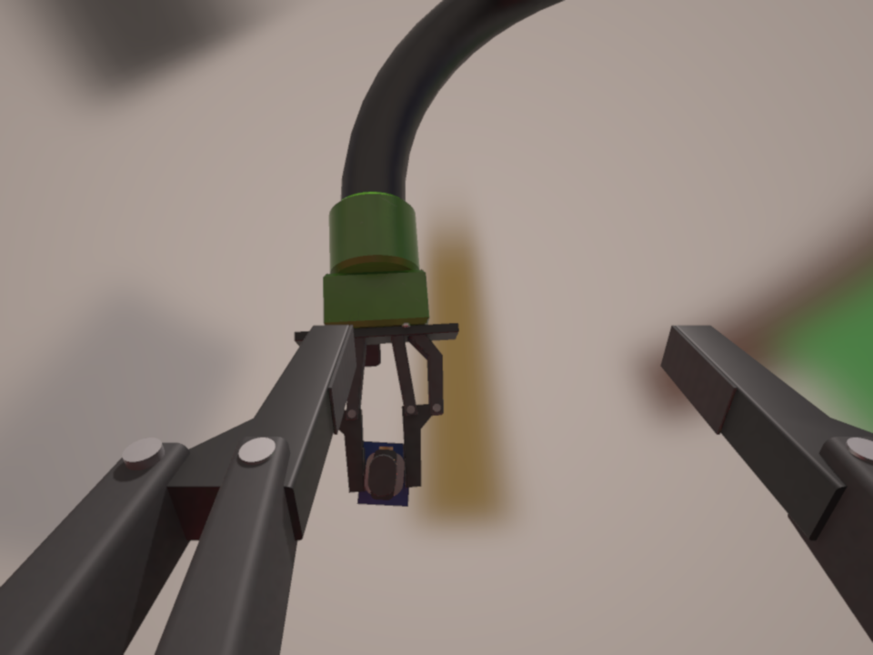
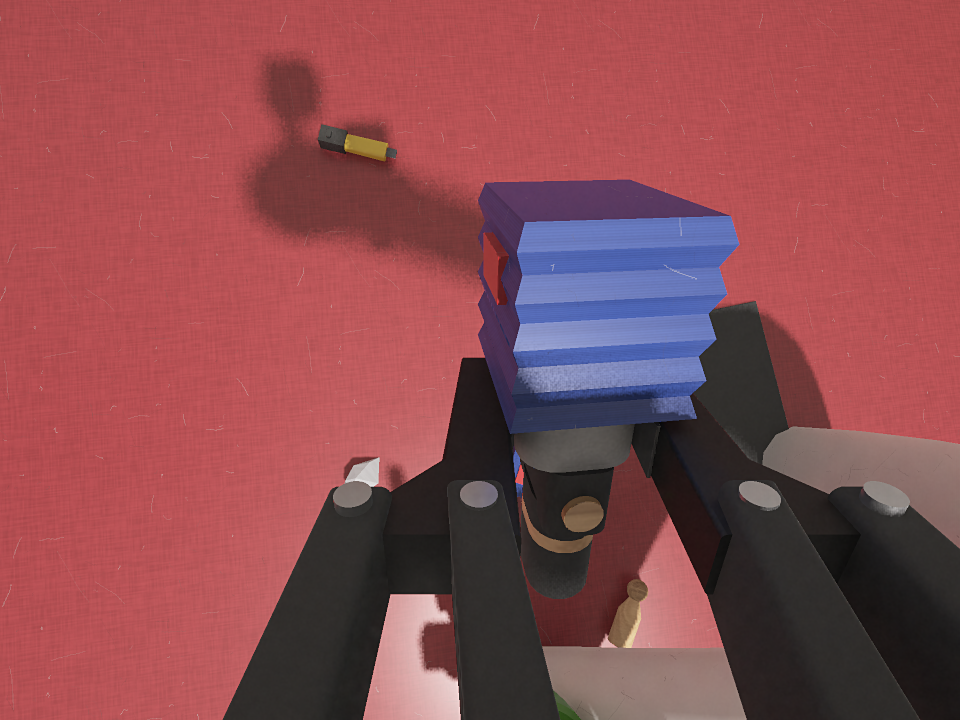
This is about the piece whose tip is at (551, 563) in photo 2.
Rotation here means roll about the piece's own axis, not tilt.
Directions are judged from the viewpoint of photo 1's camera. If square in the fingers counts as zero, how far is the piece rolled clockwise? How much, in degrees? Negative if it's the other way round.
+8
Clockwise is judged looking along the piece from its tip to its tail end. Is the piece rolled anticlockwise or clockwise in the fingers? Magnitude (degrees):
8 deg clockwise
